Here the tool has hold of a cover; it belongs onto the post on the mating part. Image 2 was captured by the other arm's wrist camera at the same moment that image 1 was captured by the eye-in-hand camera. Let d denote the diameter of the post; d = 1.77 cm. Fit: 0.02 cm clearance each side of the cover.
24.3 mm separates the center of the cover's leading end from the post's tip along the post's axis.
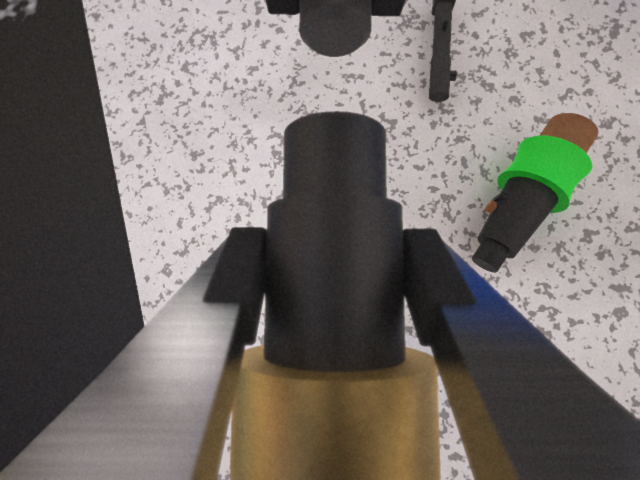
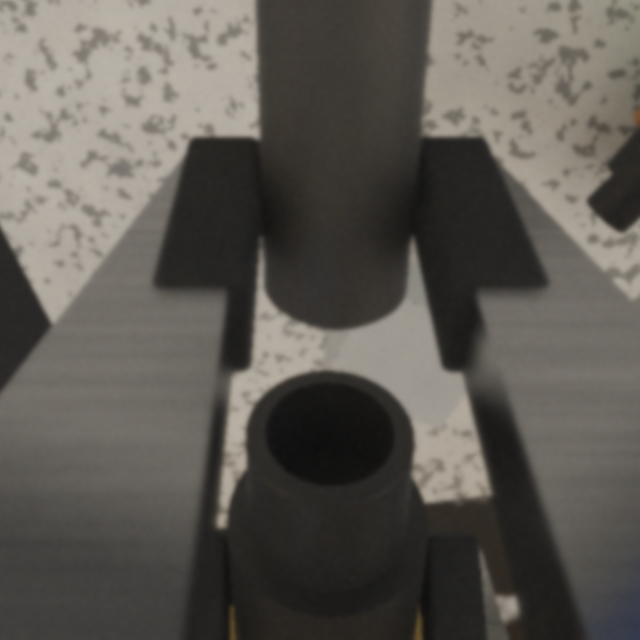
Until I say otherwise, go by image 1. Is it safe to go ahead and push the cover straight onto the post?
Yes. It's lined up and straight, so push it straight on.
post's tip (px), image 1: (335, 39)
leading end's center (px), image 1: (334, 134)
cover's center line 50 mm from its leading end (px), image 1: (334, 352)
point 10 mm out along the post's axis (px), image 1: (335, 77)
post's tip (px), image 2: (334, 293)
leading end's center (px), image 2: (329, 430)
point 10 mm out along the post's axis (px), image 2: (332, 354)
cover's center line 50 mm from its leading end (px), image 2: (323, 633)
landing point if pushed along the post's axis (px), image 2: (333, 292)
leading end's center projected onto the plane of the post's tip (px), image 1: (334, 39)

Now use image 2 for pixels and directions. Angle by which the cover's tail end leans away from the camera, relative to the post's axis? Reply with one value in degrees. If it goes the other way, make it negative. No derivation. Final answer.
0
